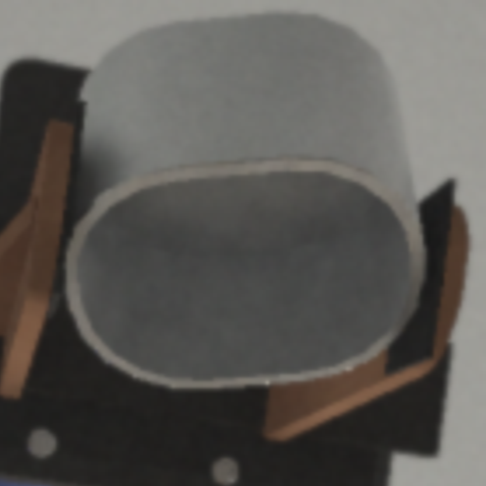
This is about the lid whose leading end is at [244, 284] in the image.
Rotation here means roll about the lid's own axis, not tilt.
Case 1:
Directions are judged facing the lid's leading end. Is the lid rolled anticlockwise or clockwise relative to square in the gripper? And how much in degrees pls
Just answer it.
19° anticlockwise
